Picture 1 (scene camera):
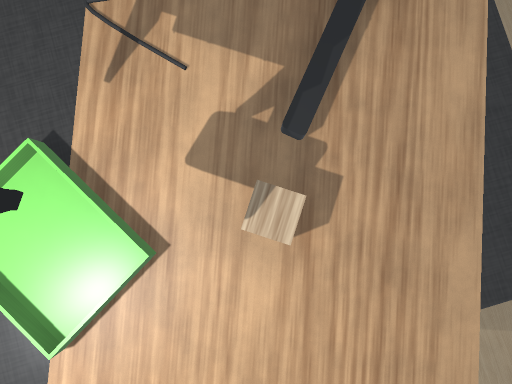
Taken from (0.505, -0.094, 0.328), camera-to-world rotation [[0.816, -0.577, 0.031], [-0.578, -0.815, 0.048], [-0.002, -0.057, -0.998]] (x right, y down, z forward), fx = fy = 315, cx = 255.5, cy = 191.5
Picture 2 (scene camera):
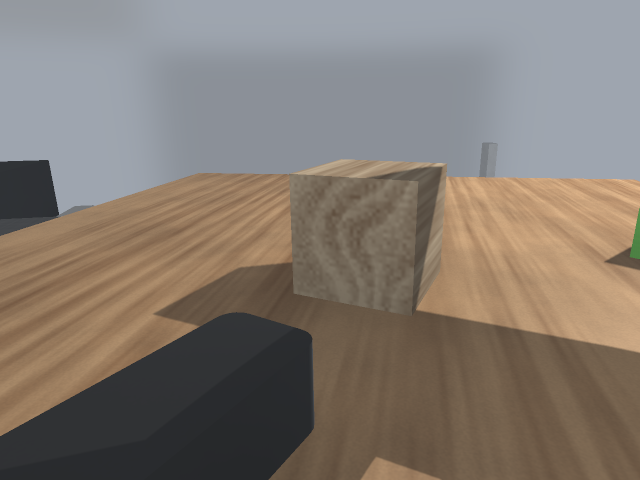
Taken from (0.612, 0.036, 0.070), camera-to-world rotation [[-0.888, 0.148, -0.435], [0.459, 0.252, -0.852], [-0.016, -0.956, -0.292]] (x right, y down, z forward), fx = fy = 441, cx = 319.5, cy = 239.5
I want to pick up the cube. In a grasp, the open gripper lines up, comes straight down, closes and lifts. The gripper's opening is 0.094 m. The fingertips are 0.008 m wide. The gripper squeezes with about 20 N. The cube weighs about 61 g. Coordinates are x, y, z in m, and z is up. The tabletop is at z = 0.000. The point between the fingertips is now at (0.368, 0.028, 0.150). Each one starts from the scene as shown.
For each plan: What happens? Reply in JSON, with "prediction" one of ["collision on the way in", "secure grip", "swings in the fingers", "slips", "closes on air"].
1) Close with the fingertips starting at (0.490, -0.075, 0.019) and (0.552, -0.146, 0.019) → {"prediction": "secure grip"}
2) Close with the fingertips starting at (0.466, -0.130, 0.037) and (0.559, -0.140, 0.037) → {"prediction": "slips"}
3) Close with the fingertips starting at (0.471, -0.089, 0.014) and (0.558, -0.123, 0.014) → {"prediction": "secure grip"}
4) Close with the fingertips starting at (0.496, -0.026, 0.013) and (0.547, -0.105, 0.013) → {"prediction": "collision on the way in"}
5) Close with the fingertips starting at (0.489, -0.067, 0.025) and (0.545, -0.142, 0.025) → {"prediction": "secure grip"}
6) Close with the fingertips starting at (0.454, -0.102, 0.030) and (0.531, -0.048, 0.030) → {"prediction": "closes on air"}
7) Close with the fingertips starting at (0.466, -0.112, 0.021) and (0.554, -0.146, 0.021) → {"prediction": "slips"}
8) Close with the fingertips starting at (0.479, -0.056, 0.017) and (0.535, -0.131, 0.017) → {"prediction": "secure grip"}
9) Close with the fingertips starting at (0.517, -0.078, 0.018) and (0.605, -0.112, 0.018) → {"prediction": "collision on the way in"}
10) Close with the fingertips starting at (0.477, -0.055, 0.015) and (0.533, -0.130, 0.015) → {"prediction": "secure grip"}
